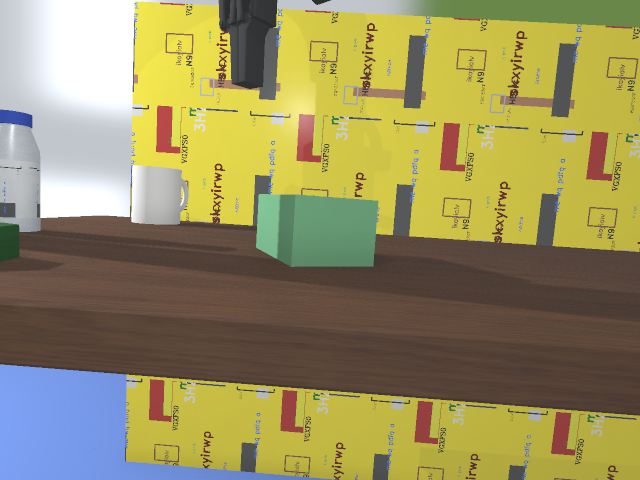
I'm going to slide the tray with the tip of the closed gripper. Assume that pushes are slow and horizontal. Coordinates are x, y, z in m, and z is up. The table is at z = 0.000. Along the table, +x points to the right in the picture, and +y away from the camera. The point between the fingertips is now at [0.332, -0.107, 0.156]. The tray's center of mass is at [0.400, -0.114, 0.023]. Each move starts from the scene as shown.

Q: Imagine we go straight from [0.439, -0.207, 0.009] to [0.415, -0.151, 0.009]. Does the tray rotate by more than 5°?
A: No.

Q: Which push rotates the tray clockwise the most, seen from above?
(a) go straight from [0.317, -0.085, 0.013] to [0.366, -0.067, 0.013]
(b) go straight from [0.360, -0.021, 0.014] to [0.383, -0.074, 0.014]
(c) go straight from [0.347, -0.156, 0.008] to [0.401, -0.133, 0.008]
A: (a)

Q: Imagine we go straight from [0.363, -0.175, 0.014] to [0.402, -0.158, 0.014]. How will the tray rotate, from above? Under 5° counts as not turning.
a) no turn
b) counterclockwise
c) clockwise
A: b

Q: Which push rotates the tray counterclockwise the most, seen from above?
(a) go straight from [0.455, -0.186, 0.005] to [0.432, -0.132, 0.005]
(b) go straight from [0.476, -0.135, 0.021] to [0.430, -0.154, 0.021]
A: (a)

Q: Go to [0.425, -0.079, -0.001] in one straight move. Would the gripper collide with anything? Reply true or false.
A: true

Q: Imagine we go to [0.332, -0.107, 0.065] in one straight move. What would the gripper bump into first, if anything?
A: Nothing

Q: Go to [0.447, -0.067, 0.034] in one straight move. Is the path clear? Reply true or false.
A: false

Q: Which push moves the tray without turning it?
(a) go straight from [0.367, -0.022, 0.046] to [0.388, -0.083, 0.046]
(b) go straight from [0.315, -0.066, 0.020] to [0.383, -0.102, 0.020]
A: (a)

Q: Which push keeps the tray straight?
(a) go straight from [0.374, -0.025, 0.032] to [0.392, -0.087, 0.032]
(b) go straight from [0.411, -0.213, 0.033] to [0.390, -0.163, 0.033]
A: (a)
